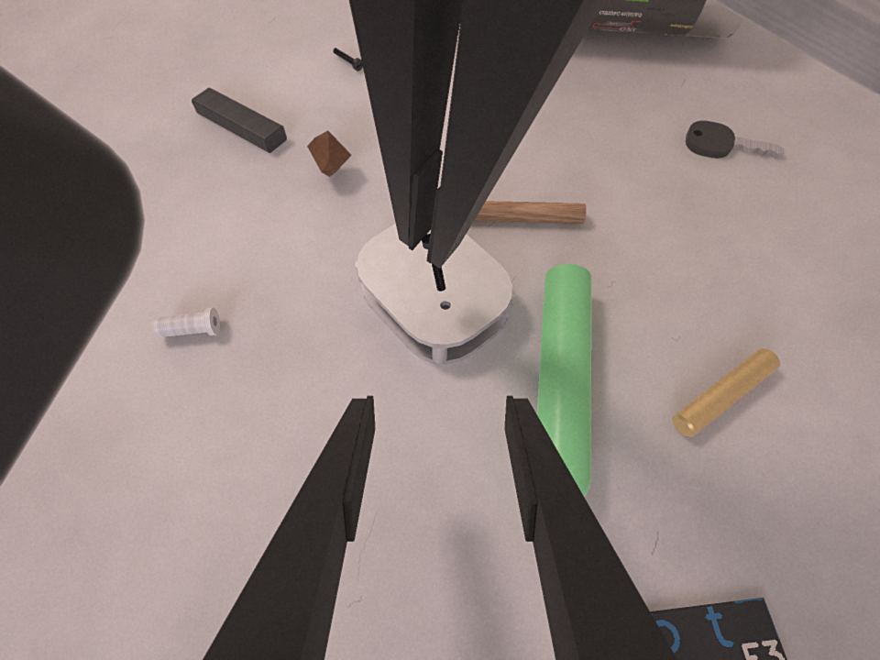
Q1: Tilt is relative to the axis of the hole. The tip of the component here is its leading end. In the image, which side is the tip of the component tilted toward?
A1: Right

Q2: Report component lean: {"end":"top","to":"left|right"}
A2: {"end":"top","to":"left"}

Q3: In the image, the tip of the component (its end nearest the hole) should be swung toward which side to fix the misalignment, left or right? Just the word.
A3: left

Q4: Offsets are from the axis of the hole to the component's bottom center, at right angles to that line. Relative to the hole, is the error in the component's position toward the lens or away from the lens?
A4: Toward the lens

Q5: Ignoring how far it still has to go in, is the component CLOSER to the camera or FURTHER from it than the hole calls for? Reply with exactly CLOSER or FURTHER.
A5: CLOSER

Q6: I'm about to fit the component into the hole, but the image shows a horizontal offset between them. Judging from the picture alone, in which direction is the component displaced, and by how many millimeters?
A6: Left, 1.3 mm.

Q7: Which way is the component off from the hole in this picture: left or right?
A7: left

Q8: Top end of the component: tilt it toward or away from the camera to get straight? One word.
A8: toward

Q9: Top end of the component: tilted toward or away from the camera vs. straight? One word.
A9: away
